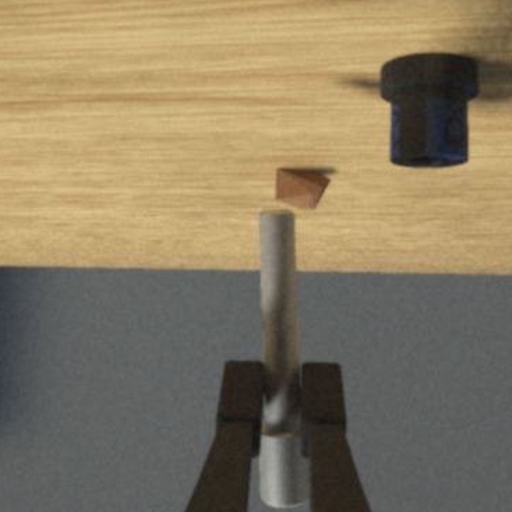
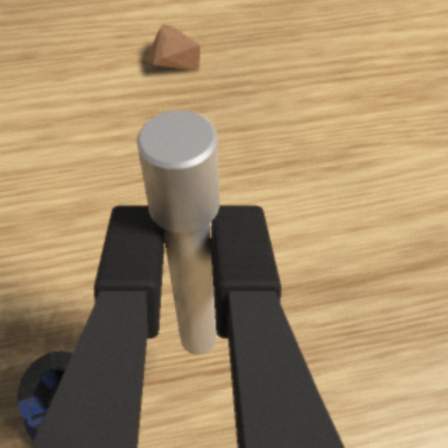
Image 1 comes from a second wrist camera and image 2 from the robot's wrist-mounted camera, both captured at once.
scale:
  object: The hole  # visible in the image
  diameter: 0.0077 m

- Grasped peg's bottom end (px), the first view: (276, 209)
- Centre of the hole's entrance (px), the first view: (428, 161)
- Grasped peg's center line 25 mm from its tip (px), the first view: (280, 335)
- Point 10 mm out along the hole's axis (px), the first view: (428, 212)
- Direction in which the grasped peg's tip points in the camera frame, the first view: [-0.03, -1.00, -0.01]
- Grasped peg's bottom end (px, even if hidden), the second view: (198, 338)
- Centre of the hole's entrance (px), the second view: (54, 389)
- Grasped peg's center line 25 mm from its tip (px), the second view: (191, 272)
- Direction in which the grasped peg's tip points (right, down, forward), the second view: [0.06, 0.73, 0.69]
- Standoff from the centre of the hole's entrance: 9.3 mm
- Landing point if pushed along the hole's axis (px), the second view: (197, 351)
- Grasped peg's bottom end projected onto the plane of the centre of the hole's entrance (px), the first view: (278, 163)

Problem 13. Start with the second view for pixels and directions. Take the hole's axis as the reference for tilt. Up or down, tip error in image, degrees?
Down 8°

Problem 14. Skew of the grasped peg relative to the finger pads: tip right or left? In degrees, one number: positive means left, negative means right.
-3

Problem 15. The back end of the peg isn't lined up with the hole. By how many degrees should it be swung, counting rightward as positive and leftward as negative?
+3°

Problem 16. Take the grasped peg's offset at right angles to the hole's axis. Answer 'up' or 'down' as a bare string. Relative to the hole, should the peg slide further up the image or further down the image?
down

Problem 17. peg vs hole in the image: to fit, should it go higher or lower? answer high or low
low
